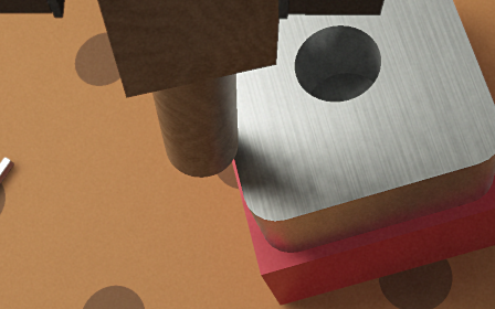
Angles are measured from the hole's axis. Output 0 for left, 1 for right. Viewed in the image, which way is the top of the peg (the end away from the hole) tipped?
1
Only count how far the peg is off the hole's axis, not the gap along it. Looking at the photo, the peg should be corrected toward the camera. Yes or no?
No
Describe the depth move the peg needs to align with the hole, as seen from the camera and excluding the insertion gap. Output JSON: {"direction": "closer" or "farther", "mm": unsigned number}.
{"direction": "farther", "mm": 9.8}
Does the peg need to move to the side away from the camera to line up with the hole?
Yes
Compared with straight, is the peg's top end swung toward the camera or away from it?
The top end is swung toward the camera.
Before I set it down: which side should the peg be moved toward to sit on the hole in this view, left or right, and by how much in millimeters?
Right, 32.2 millimeters
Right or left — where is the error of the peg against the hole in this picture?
Left
